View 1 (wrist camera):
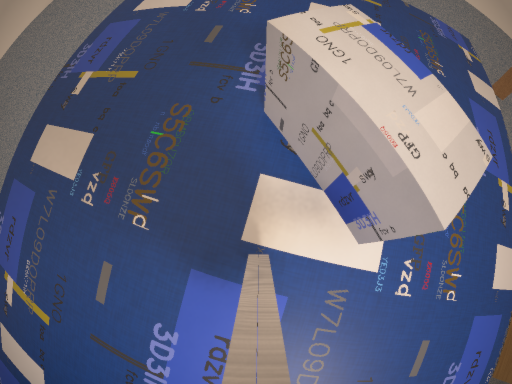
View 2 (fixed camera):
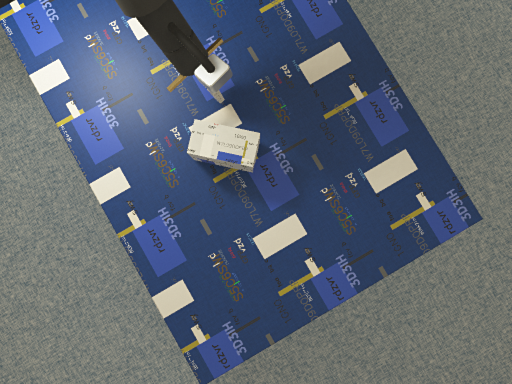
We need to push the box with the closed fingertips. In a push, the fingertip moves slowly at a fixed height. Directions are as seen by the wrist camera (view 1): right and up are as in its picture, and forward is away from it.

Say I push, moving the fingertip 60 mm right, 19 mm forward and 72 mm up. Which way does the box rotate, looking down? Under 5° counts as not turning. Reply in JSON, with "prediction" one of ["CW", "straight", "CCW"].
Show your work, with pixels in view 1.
The push goes from [258, 263] to [347, 143].
In view 1, it goes mostly up.
The center of mass is at [364, 123]. Projected to the push's height, it's at [348, 144].
The push's line passes through the center of mass.
Pushing up, through the center of mass, slides it with almost no turn.
Answer: {"prediction": "straight"}
